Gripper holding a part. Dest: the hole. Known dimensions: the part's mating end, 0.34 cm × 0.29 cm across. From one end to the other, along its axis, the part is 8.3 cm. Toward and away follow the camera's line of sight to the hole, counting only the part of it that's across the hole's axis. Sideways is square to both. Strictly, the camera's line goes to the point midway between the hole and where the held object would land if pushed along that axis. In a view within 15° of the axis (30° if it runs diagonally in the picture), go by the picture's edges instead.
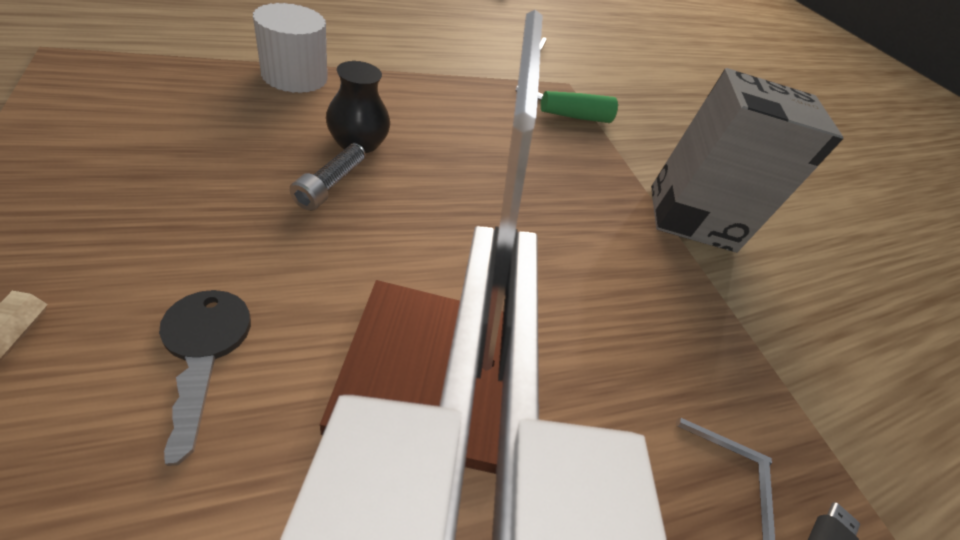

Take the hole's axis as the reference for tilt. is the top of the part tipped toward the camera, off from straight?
yes
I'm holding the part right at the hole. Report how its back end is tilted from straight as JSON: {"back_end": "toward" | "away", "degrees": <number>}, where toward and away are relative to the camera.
{"back_end": "toward", "degrees": 7}
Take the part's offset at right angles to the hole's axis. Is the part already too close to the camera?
Yes
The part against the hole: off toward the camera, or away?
toward the camera
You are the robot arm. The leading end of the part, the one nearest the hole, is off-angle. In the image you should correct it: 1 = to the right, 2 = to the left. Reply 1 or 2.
2
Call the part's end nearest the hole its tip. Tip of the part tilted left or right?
Right
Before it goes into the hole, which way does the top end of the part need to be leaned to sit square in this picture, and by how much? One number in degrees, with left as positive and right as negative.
-7°
